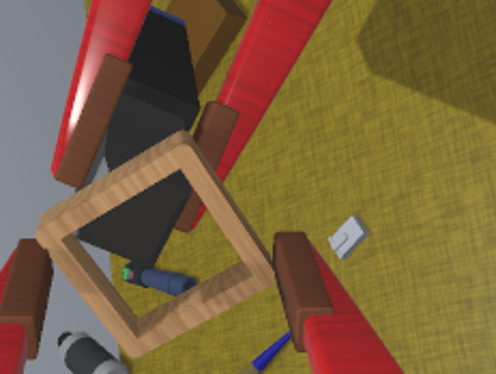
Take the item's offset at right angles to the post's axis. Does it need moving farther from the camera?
No.
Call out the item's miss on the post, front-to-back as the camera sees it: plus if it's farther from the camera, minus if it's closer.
+4.4 mm
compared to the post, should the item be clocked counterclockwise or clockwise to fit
counterclockwise
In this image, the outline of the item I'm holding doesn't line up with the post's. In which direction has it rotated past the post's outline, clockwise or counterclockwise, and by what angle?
Clockwise, 33°.
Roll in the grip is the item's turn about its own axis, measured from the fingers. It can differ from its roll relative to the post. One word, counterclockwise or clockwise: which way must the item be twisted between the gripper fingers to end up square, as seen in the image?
clockwise
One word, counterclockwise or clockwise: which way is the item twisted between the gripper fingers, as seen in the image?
counterclockwise
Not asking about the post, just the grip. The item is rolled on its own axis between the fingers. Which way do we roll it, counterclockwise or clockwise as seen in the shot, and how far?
Clockwise, 31°
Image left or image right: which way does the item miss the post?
Image right
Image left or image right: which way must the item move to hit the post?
Image left
